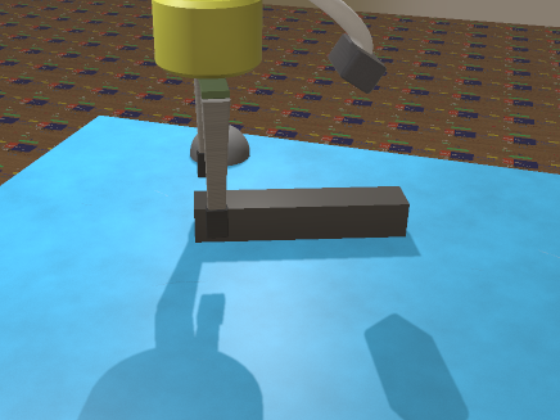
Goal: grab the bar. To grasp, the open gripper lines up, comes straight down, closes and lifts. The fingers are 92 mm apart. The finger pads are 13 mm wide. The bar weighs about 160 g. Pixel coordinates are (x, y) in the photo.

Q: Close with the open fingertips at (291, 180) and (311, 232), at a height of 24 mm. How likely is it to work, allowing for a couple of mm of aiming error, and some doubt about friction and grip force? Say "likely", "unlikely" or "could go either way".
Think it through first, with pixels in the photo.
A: Way in: clear.
The fingers overlap it by 6 mm from their tips.
Width at the pads: 32 mm
Once gripped, the pads press on it head-on.
Weight: about 160 g
Center of mass: (299, 213), 1 mm horizontally from the middle of where it's gripped
The pads can hold that.
Answer: likely
